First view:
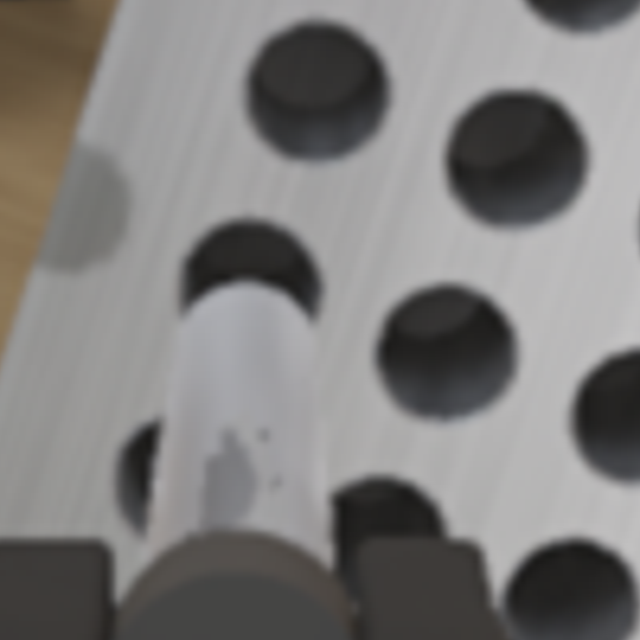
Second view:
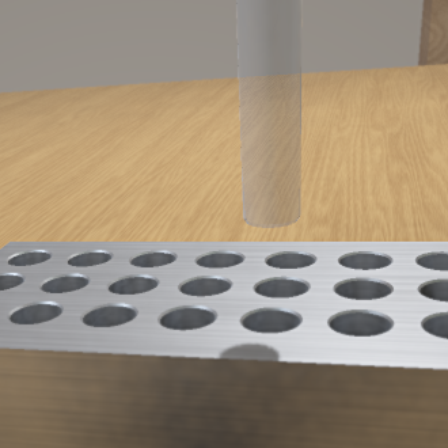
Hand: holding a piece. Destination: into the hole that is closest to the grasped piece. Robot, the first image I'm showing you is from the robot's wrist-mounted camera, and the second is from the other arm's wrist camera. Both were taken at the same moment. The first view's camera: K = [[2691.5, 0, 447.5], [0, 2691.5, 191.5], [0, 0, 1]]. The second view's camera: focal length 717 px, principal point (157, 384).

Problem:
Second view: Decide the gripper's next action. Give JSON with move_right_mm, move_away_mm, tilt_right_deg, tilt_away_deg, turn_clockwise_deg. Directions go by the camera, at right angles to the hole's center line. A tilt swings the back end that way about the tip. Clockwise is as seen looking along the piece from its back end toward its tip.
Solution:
{"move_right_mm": -0.5, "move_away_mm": 0.1, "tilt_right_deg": 0, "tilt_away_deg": 0, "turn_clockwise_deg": 0}
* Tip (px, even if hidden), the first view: (245, 351)
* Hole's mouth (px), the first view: (249, 290)
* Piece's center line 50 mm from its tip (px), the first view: (240, 512)
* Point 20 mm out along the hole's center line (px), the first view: (247, 335)
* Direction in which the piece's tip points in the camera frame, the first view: [-0.07, -0.17, 0.98]
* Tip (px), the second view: (271, 220)
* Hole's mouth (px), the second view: (271, 319)
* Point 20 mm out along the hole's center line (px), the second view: (269, 239)
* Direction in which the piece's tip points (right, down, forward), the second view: [0.09, 0.87, 0.49]
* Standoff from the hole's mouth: 24.5 mm
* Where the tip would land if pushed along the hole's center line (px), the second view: (273, 319)
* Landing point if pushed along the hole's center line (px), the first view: (247, 294)
